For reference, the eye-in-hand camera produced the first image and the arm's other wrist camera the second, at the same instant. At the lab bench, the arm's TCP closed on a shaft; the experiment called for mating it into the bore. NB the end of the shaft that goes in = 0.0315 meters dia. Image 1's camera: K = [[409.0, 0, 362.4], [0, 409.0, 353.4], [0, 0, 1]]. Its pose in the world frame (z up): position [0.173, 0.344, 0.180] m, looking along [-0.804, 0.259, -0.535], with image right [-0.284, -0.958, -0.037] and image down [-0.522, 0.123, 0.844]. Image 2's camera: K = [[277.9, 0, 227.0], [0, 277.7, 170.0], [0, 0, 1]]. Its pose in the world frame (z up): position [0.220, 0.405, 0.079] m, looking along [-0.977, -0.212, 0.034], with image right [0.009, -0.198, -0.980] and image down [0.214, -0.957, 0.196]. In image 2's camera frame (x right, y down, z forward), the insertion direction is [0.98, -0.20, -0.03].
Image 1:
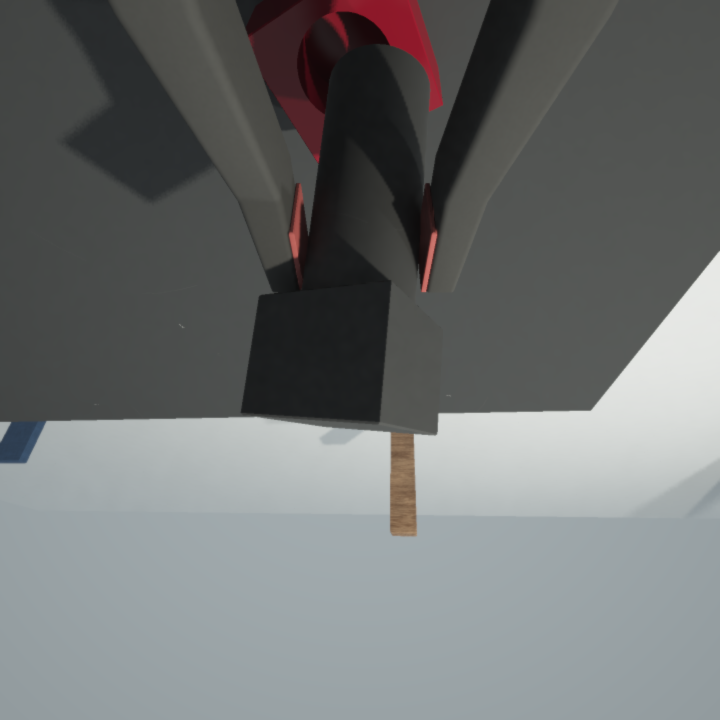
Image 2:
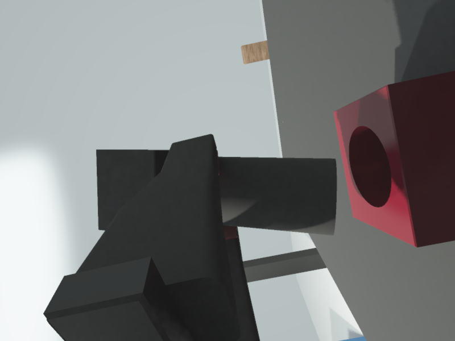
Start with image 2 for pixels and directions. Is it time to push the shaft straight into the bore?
No. Swing the shaft's tail end 14° toward the bottom of the picture and 14° to the near side, pivoting on its tip. Shift the shaft 9.2 mm toward the top of the picture and 6.5 mm to the near side. Then push it straight in.

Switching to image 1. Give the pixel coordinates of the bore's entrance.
[345, 71]

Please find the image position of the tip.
[379, 92]

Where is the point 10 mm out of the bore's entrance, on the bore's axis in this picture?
[344, 86]

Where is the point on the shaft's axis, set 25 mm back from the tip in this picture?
[372, 161]

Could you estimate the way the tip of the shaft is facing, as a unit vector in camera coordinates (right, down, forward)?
[0.09, -0.97, 0.21]

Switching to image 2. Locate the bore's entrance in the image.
[367, 166]

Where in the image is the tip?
[333, 196]

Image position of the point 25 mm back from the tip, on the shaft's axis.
[272, 193]

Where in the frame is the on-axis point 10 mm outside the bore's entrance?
[341, 171]

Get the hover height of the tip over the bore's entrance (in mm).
13.2

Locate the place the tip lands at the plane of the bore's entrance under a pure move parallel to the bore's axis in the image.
[365, 190]

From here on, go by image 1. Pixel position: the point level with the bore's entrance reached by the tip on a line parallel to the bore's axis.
[380, 72]
